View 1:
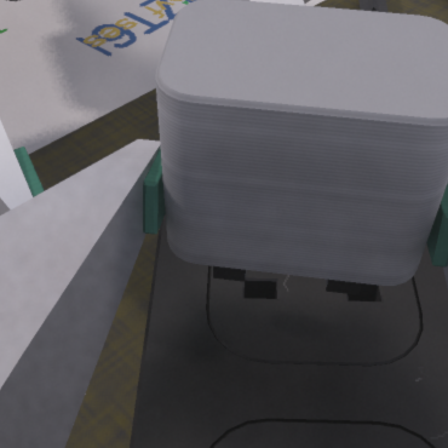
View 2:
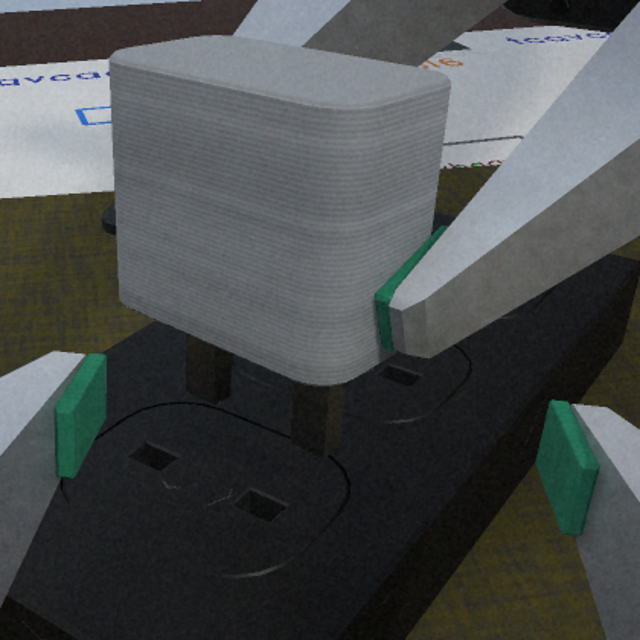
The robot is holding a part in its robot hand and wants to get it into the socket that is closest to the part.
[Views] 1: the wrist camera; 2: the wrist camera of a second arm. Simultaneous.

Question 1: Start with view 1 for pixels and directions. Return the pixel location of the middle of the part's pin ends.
[285, 279]

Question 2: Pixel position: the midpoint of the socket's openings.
[312, 289]

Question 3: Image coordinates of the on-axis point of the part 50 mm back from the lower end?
[311, 76]

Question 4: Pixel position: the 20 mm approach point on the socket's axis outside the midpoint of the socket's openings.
[321, 225]

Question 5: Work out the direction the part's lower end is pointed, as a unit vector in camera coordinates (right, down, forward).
[-0.02, 0.71, 0.70]

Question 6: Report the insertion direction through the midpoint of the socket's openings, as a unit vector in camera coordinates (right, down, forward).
[-0.01, 0.75, 0.66]

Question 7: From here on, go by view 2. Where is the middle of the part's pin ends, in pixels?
[259, 421]

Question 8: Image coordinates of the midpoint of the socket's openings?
[204, 478]

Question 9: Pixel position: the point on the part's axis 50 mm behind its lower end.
[272, 98]

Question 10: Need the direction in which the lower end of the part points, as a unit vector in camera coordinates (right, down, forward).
[-0.02, 0.87, 0.50]

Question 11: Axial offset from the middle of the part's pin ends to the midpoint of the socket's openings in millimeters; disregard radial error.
11 mm

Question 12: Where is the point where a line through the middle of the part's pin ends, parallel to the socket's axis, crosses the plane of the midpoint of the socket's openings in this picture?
[258, 474]

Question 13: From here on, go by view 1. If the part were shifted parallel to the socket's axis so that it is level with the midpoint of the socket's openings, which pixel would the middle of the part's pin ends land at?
[282, 312]

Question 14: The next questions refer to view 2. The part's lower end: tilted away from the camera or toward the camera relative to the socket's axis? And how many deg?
toward, 3 degrees

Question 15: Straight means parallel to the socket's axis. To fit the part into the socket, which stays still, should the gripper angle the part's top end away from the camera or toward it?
Angle the top end 3 degrees toward the camera.

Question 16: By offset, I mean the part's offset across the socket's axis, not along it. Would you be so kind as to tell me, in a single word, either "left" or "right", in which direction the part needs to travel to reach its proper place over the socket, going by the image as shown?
left

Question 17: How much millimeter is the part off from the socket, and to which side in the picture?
9 mm to the right

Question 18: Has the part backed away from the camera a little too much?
Yes

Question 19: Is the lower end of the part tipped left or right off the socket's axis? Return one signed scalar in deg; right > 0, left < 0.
-2

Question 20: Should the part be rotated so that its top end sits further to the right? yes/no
no

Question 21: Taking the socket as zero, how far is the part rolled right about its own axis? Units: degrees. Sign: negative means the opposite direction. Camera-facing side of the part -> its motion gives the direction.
-6

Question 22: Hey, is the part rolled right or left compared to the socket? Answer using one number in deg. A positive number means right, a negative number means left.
-6
